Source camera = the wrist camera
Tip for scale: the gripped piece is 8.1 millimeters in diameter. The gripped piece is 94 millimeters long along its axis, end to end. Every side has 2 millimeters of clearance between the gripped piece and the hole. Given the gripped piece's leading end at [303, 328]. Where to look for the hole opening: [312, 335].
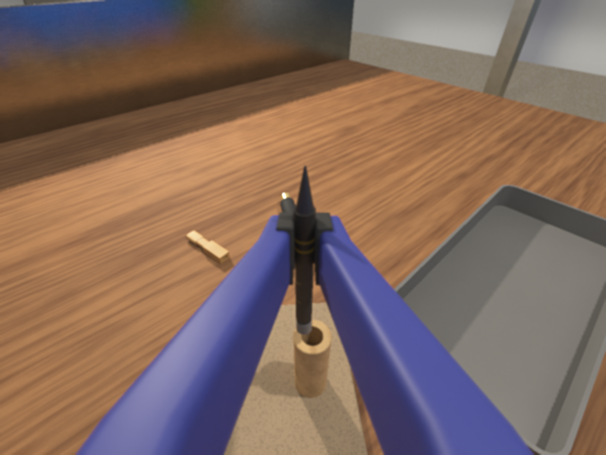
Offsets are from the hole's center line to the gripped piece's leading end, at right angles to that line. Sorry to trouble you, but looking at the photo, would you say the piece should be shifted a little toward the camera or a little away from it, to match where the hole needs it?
away

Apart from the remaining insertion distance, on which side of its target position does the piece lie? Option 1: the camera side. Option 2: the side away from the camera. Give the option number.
1

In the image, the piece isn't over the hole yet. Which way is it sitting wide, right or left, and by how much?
Left, 4.6 mm

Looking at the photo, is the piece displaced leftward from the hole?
Yes

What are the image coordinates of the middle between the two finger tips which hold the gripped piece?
[304, 239]

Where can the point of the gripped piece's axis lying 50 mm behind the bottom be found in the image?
[304, 260]

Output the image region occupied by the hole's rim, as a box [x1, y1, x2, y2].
[301, 326, 323, 346]

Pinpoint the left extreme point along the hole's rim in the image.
[301, 335]

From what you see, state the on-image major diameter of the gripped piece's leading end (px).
12 px

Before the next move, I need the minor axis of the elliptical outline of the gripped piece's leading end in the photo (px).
10 px

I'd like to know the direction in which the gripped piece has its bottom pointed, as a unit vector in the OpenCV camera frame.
[0.01, 0.76, 0.65]

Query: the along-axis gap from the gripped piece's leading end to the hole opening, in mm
9.5 mm

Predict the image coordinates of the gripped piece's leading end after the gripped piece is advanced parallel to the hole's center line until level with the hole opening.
[303, 338]
